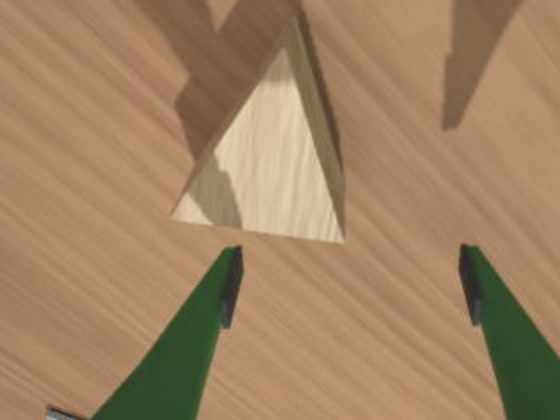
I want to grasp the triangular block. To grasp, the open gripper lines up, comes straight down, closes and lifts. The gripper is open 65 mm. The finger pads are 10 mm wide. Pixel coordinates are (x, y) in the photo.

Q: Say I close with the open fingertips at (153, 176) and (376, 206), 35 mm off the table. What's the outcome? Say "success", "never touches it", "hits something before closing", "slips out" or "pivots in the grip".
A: never touches it
